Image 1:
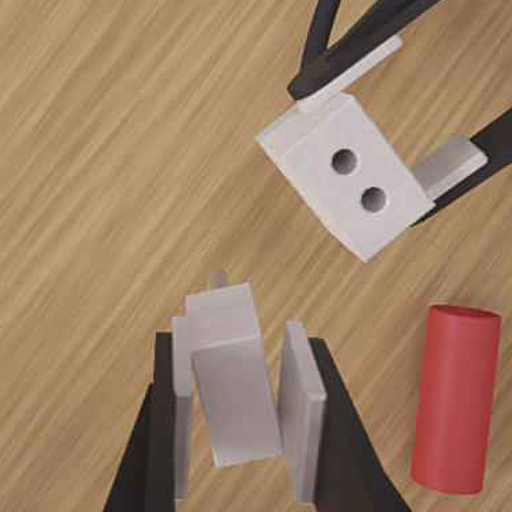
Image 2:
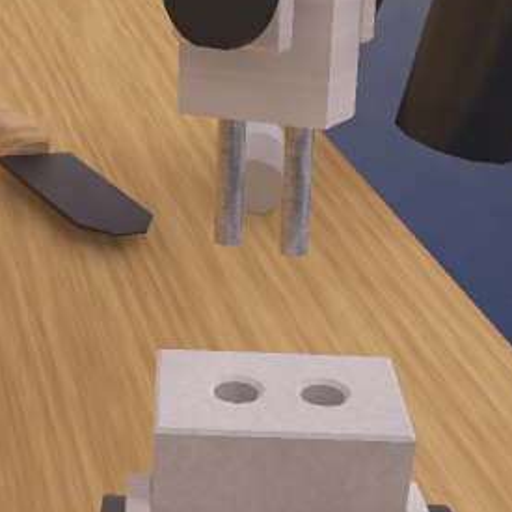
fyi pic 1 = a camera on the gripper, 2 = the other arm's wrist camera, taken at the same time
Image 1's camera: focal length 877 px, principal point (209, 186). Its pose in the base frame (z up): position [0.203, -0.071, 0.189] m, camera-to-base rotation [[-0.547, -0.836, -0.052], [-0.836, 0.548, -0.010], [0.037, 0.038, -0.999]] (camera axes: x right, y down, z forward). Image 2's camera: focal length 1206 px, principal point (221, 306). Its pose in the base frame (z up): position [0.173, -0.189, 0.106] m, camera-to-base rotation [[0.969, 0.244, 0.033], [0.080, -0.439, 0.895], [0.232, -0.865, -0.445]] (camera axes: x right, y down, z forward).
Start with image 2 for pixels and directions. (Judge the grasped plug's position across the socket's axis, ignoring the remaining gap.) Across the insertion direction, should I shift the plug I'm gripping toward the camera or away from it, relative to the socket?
I should shift it toward the camera.

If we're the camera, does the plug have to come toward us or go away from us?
toward us

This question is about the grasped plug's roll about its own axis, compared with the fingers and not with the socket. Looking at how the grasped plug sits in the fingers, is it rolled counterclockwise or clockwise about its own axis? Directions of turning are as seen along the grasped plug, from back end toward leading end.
counterclockwise

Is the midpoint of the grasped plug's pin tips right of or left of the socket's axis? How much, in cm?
left, 0.3 cm

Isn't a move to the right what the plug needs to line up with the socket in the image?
Yes

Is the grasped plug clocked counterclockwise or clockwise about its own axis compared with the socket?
clockwise

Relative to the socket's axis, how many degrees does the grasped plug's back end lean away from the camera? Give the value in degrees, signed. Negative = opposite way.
7

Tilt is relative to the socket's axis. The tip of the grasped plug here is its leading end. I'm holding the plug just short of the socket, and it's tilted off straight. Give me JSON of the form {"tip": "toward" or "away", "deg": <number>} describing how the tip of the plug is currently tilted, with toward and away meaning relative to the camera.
{"tip": "toward", "deg": 7}

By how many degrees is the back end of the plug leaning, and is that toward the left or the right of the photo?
2°, toward the left.

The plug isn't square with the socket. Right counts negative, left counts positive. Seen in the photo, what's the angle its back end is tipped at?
2°

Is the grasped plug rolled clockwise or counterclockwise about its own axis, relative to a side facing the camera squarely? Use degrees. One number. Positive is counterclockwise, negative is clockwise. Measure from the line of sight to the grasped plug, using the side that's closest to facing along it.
-22
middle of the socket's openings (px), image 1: (360, 181)
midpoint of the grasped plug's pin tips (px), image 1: (222, 300)
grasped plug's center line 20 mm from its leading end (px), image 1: (231, 360)
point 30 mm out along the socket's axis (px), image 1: (431, 224)
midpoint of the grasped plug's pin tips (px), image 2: (259, 247)
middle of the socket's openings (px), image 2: (280, 390)
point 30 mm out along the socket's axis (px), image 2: (309, 67)
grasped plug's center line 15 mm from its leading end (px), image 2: (266, 113)
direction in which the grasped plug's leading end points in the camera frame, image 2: [-0.03, 0.94, 0.33]
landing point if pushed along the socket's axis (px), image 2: (258, 260)
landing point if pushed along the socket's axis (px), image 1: (221, 297)

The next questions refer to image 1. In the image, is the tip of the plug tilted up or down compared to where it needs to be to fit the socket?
up

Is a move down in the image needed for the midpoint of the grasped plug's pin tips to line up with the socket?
no

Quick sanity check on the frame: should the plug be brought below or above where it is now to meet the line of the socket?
Above
